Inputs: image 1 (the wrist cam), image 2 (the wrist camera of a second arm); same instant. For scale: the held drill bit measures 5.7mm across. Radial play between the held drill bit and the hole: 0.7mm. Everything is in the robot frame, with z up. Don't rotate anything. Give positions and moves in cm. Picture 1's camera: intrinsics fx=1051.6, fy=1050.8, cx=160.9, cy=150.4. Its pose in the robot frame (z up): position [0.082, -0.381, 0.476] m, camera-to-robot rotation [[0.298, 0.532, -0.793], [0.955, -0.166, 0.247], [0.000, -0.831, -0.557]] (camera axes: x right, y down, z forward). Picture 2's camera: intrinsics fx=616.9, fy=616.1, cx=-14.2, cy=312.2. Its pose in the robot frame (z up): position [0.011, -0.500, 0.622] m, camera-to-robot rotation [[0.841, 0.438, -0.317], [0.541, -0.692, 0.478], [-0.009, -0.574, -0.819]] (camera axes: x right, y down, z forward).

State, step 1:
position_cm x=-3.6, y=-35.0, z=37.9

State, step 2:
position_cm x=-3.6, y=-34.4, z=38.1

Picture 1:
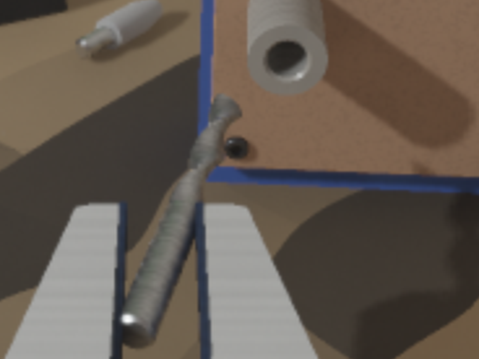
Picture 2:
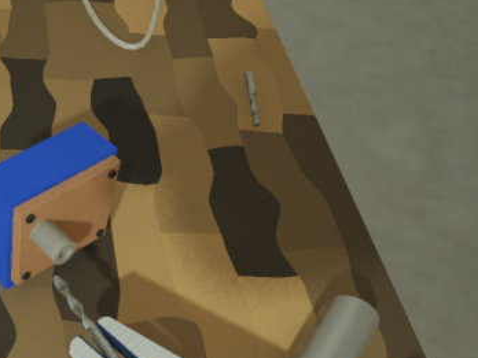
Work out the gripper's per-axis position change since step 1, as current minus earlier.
x=0.0, y=0.6, z=0.2
